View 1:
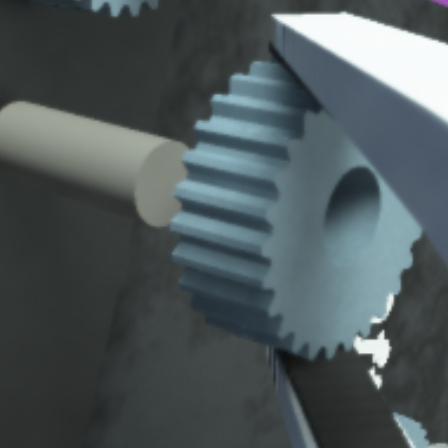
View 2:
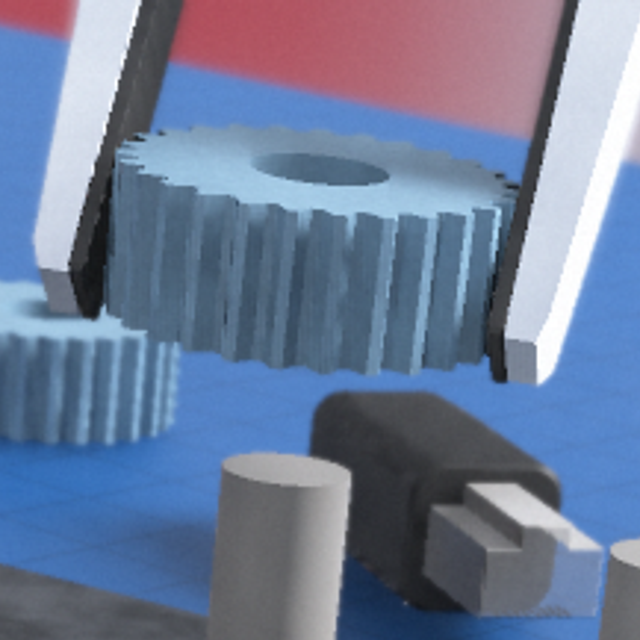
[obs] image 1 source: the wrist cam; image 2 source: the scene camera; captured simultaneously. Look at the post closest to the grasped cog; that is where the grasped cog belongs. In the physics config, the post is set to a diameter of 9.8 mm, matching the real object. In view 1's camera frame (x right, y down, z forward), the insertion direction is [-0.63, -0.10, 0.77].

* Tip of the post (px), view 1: (166, 184)
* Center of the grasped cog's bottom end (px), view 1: (264, 195)
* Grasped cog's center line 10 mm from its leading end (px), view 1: (342, 214)
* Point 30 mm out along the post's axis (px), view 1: (390, 247)
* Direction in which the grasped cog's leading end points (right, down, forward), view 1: [-0.66, -0.08, 0.75]
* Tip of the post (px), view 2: (286, 469)
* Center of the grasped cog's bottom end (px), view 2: (303, 321)
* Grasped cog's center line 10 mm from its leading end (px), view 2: (317, 187)
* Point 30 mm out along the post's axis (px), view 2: (326, 68)
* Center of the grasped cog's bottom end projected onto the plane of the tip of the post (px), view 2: (287, 478)
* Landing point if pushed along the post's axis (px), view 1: (183, 173)
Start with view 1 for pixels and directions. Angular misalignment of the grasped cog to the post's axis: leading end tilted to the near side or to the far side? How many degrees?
Near side, 2°
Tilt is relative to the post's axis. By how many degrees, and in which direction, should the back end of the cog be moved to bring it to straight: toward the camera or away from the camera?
2°, toward the camera
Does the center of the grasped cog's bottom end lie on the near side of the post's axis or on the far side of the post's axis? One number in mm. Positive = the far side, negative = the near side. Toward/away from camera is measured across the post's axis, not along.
+2
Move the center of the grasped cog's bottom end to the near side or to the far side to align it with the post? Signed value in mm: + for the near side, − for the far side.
+2
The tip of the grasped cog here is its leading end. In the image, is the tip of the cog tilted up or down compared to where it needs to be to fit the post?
down
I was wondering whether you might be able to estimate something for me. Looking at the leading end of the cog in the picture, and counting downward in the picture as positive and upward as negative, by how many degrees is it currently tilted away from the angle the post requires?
+2°
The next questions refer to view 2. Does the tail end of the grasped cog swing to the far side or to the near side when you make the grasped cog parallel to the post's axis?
Far side
